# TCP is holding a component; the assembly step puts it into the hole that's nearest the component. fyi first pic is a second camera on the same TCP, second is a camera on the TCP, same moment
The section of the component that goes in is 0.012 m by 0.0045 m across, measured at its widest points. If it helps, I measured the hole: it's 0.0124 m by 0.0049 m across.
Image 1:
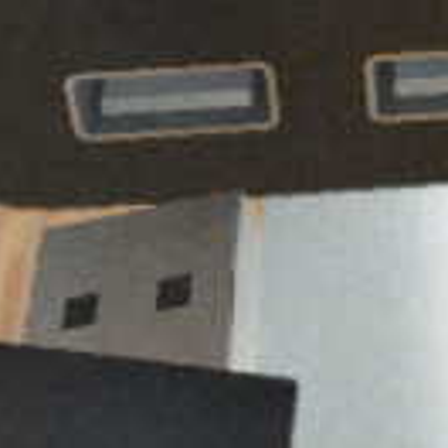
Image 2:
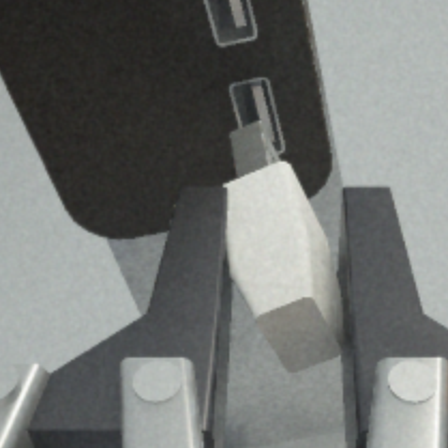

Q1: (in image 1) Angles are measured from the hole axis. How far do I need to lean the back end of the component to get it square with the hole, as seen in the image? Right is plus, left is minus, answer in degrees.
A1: -2°

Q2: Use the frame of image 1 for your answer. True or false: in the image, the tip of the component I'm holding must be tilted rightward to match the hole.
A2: True

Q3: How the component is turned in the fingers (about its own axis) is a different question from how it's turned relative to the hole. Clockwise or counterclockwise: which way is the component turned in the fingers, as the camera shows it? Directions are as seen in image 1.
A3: counterclockwise

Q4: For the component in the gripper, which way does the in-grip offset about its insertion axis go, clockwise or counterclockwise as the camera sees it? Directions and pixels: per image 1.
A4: counterclockwise

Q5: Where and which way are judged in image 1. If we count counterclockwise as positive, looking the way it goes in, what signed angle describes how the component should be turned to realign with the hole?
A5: -11°

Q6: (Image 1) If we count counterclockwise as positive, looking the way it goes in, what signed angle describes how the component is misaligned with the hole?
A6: 11°

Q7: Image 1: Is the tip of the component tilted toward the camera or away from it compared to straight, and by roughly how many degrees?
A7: Toward the camera, 4°

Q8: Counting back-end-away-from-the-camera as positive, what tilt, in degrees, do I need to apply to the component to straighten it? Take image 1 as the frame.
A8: -4 degrees
